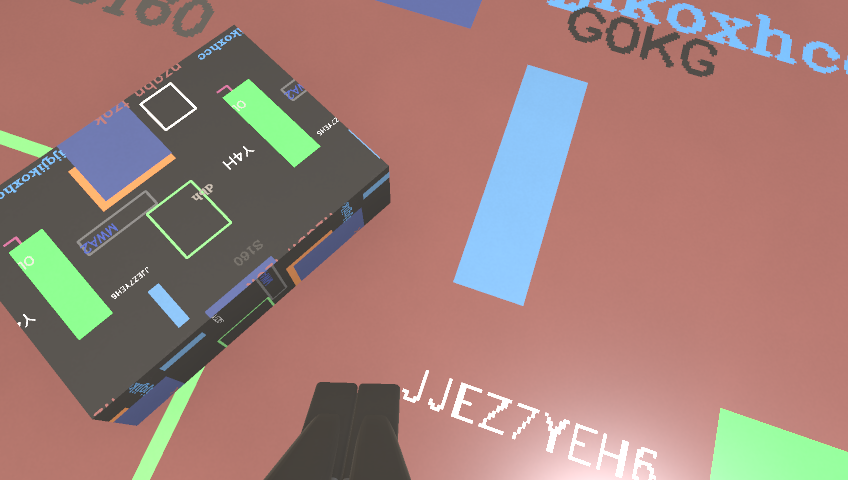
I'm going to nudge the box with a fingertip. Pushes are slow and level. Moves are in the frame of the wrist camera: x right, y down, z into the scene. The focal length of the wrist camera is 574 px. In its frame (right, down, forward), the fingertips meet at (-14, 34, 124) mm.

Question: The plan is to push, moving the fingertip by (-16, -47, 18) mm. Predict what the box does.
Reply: It slides, and turns counterclockwise by about 25° (seen from above).

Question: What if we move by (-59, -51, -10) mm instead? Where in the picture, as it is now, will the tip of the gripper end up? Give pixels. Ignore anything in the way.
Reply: (53, 155)

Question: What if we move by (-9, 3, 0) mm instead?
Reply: (317, 410)
